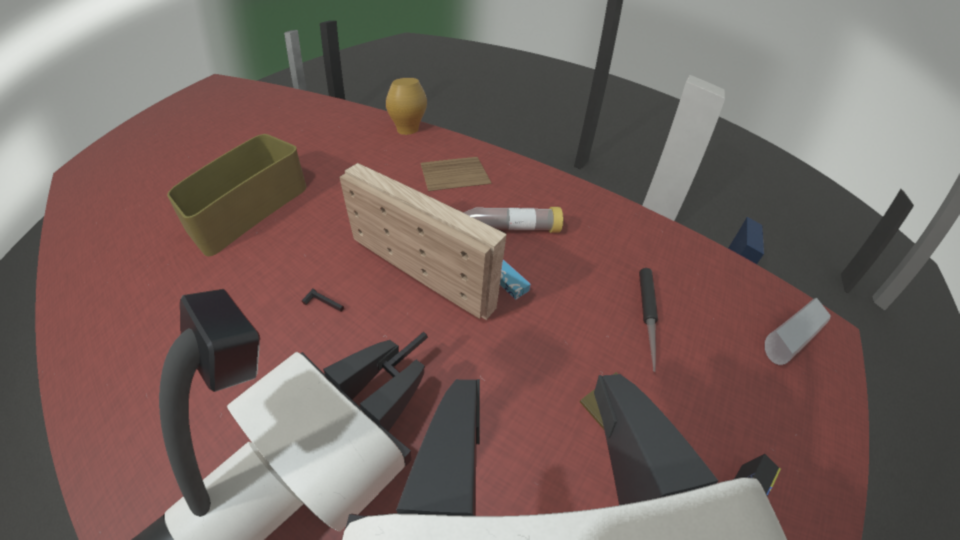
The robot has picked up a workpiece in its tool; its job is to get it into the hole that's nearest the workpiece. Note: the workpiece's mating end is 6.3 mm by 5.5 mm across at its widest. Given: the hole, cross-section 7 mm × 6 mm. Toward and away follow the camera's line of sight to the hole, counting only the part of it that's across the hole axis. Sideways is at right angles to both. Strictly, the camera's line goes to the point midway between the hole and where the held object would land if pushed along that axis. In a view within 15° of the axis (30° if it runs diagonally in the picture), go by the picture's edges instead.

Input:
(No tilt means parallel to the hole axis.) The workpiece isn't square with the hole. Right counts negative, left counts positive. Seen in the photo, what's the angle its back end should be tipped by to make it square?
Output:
-5°

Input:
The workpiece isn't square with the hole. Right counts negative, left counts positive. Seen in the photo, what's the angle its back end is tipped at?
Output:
5°
